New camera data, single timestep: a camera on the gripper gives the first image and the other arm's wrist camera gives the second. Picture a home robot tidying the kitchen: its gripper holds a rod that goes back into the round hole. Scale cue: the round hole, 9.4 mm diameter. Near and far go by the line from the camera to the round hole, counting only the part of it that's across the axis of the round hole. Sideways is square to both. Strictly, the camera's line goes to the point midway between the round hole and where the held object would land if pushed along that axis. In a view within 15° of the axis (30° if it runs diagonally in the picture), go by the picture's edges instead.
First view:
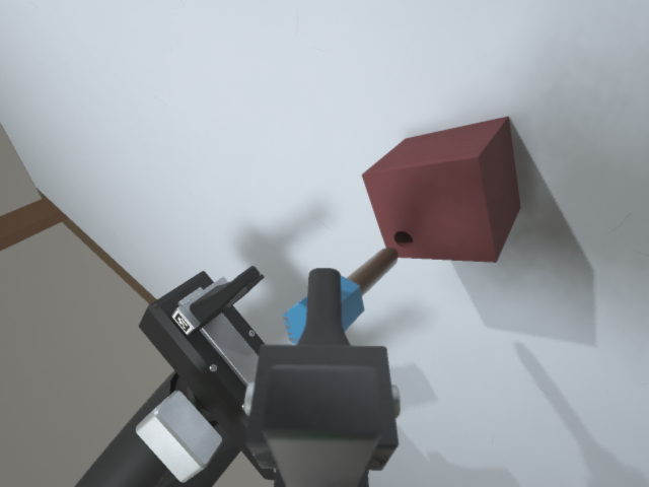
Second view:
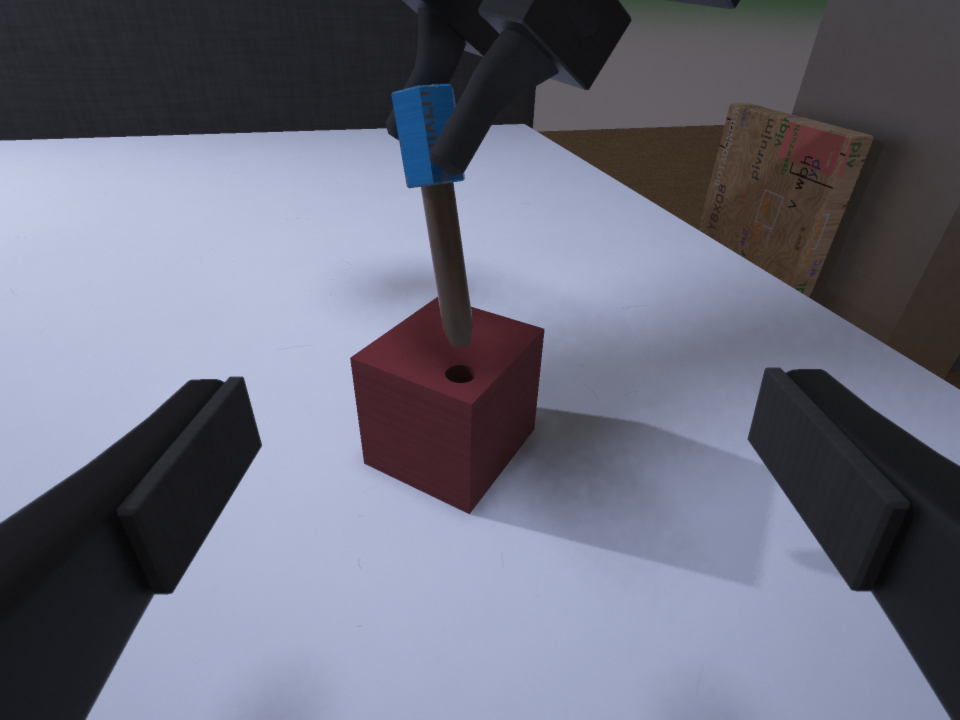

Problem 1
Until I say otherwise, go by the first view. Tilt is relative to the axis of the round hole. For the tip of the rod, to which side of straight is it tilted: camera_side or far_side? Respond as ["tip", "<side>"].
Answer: ["tip", "far_side"]
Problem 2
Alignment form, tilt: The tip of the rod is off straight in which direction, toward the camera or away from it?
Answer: The tip is off straight by 17° away from the camera.
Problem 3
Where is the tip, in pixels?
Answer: (392, 253)
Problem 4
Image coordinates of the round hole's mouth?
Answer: (403, 239)
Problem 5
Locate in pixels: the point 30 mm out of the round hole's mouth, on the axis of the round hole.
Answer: (371, 279)
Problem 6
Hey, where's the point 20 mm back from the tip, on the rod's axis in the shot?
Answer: (373, 270)
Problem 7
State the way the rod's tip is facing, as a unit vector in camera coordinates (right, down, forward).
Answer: [0.53, -0.30, 0.79]
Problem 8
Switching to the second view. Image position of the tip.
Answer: (460, 344)
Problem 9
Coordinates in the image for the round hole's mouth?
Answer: (460, 373)
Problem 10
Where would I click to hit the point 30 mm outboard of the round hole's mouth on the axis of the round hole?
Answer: (460, 283)
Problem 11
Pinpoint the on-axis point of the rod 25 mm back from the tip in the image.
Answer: (447, 257)
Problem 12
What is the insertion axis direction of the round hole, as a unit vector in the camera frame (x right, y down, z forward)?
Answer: [-0.02, 0.83, 0.56]
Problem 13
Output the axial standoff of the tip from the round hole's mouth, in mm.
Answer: 11
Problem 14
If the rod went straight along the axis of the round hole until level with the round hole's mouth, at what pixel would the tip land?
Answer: (460, 374)
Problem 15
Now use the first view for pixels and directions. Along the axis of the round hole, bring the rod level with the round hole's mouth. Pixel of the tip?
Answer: (402, 240)
